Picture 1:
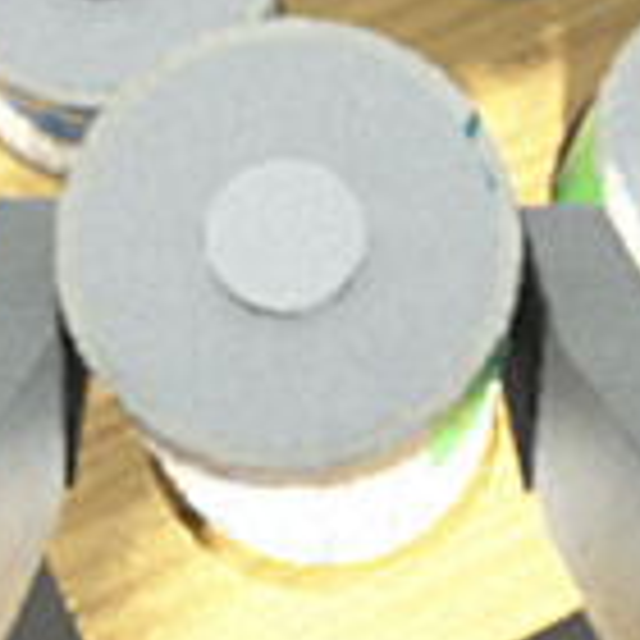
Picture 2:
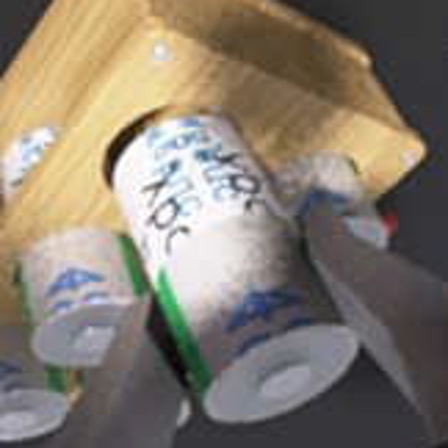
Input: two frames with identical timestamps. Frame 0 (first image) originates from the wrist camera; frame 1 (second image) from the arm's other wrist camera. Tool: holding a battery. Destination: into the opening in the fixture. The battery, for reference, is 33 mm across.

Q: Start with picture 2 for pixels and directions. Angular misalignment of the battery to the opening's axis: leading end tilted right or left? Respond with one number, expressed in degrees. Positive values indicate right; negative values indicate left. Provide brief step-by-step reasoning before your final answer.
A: Leading end at [179, 168]
50 mm back along its center line: [261, 334]
If it were straight, that would be at [245, 345]
The difference has a component of 18.8 px right
At about 4.9 px/mm, that's 18.8 / 4.9 = 3.8 mm
Its rear end leans asin(3.8 / 50) = 4° that way, so its leading end points left
Answer: -4
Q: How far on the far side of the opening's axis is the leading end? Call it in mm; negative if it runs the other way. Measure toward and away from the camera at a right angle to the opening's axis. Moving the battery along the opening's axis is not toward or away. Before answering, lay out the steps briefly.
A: Leading end at [179, 168], opening at [173, 156]
Gap along the axis ≈ 2.9 mm
Pushed straight in, it lands at [176, 159]
Its miss has a component of 4.0 px away from the camera
Scale that way ≈ 2.68 px/mm
Offset = 4.0 / 2.68 = 1.5 mm
Answer: 1.5
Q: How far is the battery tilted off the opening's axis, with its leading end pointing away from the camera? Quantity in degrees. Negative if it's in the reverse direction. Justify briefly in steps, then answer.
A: If it were straight, the battery would be seen about 50° from end-on
It's seen about 48° from end-on
Its rear end leans 50 - 48 = 2° toward the camera, so its leading end points away from the camera
Answer: 2
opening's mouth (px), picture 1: [321, 414]
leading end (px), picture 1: [320, 393]
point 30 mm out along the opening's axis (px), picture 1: [336, 347]
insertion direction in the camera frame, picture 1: [0.00, 0.25, 0.97]
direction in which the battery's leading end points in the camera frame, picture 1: [0.08, 0.23, 0.97]
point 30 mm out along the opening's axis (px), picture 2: [209, 254]
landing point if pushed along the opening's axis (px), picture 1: [319, 399]
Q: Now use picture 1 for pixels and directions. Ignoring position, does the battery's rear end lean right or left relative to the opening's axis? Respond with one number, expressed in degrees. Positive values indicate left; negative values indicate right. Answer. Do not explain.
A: 5
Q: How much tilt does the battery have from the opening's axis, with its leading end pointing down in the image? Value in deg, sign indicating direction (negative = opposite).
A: -1
